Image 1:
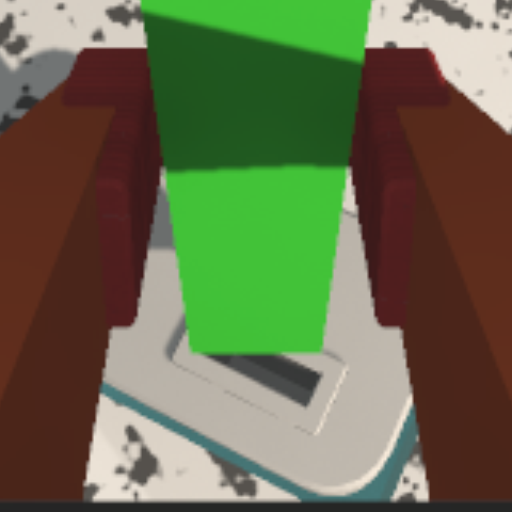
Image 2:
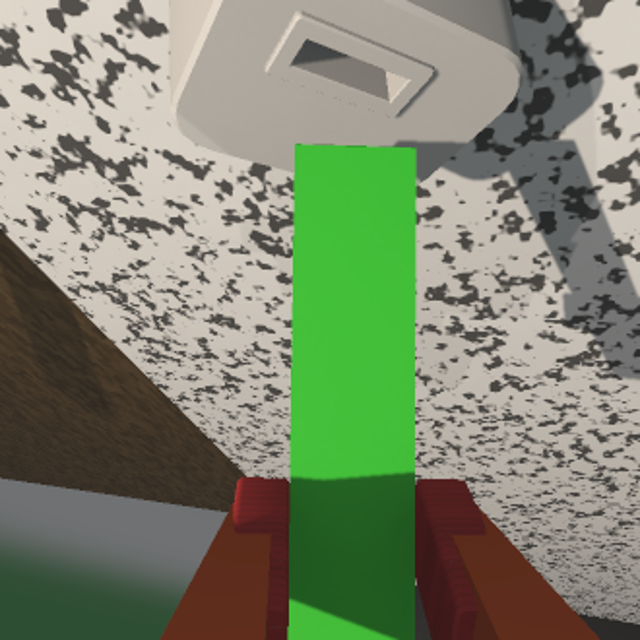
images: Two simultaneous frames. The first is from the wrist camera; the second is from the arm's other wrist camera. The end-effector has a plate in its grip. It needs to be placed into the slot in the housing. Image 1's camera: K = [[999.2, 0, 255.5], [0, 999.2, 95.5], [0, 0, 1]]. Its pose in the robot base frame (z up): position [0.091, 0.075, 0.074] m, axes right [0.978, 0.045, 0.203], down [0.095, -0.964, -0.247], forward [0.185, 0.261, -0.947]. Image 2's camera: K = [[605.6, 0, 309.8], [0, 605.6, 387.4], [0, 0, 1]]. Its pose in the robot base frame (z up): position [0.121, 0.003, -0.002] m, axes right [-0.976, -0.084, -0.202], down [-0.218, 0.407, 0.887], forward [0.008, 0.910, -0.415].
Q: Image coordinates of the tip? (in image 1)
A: (255, 338)
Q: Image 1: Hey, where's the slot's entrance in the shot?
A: (258, 362)
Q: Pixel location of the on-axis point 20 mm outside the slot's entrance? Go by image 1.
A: (247, 343)
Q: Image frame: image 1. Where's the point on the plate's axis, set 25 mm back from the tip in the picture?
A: (255, 265)
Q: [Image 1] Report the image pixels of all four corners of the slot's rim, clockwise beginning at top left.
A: (211, 319), (321, 373), (306, 406), (196, 350)
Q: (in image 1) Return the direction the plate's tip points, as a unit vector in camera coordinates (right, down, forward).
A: [0.00, 0.58, 0.81]
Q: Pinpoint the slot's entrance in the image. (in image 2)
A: (351, 73)
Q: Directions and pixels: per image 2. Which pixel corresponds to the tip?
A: (353, 152)
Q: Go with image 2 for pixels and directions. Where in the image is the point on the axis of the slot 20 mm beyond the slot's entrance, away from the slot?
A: (362, 173)
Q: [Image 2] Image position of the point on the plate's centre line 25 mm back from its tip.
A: (352, 299)
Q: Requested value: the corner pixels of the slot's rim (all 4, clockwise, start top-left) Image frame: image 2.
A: (307, 40), (408, 80), (389, 102), (290, 66)
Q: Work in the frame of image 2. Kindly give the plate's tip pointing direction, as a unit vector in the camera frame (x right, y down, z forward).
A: [0.01, -1.00, 0.06]
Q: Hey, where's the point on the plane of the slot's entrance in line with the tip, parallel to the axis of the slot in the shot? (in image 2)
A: (345, 80)
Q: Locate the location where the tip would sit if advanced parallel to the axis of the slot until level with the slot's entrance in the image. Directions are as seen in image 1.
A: (262, 352)
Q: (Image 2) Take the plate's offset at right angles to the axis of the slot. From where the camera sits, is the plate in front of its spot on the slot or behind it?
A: behind
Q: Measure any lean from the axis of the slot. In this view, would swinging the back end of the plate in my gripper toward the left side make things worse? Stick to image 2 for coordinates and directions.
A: Yes
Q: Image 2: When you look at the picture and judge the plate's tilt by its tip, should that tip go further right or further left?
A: The tip should go further left.
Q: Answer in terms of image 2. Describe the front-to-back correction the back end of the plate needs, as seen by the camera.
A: Leaning toward the camera
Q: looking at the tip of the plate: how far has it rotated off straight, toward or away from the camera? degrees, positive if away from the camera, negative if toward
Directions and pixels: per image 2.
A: -12°
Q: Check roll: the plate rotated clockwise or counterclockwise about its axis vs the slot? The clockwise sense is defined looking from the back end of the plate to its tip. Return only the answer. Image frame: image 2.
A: Counterclockwise
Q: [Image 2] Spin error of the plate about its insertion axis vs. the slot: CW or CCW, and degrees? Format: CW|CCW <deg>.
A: CCW 27
